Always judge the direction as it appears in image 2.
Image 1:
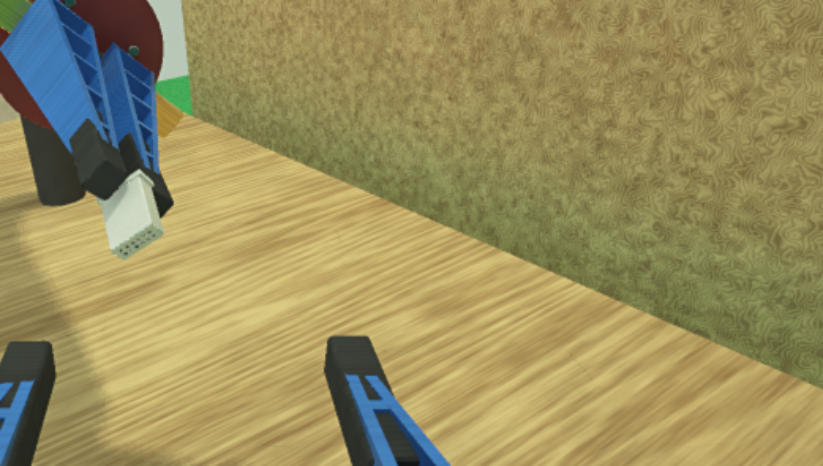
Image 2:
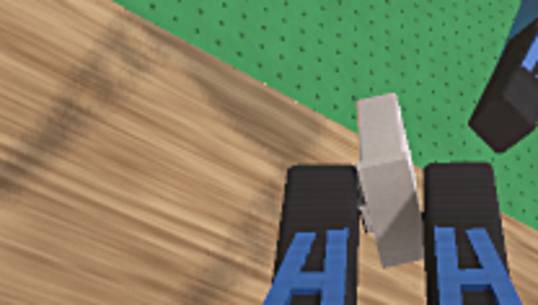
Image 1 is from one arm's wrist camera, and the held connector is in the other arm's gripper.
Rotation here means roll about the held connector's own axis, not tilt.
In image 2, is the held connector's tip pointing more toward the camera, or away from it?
Away
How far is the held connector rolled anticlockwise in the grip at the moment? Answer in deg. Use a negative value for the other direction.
11
